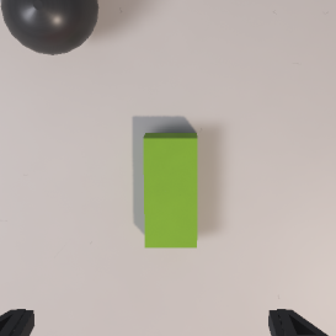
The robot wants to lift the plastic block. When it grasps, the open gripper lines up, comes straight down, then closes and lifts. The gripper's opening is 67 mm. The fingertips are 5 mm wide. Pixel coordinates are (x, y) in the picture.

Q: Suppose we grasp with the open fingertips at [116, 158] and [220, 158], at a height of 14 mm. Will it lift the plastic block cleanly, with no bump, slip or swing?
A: Yes
